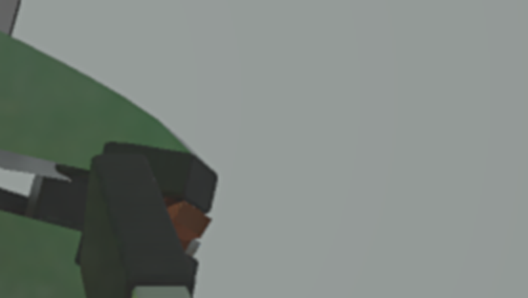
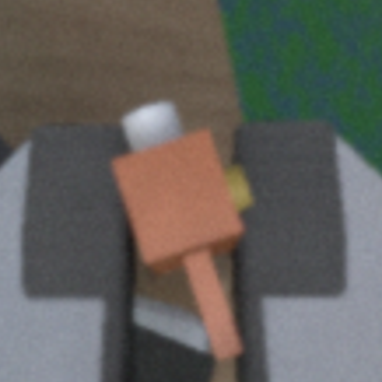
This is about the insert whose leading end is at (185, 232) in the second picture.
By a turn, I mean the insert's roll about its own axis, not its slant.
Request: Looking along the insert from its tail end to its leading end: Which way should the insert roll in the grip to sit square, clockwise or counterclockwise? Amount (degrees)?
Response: 17.9 degrees clockwise
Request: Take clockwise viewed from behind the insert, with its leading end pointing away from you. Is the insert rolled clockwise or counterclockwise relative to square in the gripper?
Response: Counterclockwise
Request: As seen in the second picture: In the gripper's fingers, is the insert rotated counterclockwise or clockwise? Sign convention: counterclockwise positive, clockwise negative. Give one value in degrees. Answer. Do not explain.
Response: +17.9
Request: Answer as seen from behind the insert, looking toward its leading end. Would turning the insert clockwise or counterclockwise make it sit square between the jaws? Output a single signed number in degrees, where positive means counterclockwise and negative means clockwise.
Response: -17.9
